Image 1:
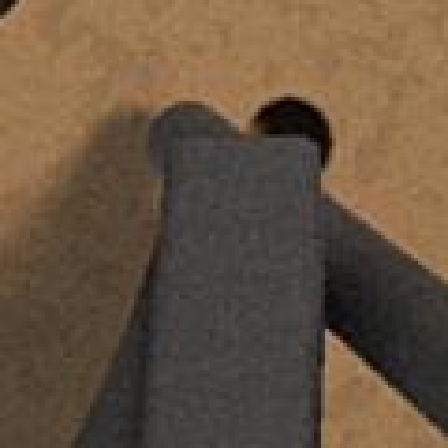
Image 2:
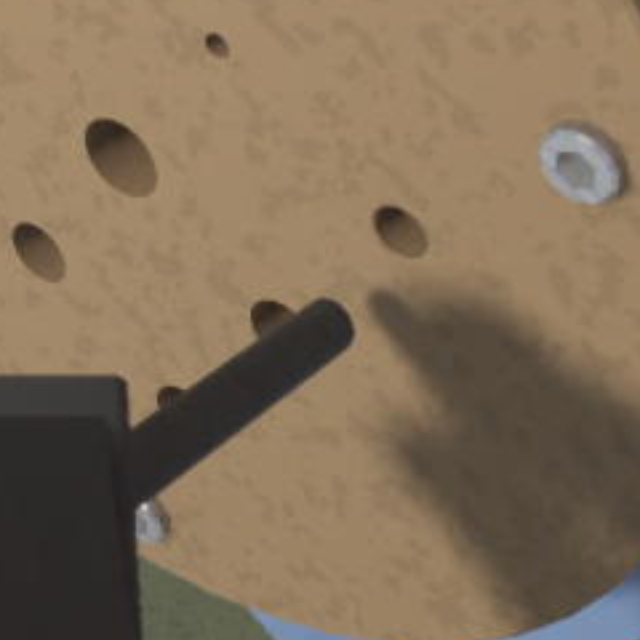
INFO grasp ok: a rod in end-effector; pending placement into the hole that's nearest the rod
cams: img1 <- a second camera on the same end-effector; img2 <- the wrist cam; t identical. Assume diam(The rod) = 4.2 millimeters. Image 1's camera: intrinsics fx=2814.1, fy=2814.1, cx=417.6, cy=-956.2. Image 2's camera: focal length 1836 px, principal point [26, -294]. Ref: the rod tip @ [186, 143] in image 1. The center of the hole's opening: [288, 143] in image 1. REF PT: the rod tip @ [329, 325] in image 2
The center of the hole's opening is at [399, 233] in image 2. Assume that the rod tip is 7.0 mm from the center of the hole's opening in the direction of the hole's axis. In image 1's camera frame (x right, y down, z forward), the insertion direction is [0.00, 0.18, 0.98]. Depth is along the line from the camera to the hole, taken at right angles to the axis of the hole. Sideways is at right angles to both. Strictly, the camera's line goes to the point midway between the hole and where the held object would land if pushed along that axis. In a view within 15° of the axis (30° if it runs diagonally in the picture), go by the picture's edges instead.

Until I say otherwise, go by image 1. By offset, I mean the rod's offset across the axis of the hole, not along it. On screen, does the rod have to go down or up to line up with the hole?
Down
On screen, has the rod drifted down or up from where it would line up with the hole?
Up
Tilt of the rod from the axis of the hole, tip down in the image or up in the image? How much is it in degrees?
0.2° down
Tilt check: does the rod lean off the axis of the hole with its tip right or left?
Left
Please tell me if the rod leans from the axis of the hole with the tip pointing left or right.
Left
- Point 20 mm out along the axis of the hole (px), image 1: [267, 232]
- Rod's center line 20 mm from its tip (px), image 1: [292, 230]
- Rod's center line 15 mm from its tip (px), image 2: [223, 402]
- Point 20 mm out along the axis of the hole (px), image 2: [251, 400]
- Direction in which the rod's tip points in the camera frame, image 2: [0.61, -0.09, 0.79]
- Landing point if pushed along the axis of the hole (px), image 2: [377, 270]
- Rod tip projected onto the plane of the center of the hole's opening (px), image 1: [197, 116]
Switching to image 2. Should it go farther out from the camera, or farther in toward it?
Farther in toward the camera, 5 mm.
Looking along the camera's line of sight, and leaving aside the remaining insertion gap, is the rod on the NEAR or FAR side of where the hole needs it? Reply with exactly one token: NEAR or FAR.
FAR
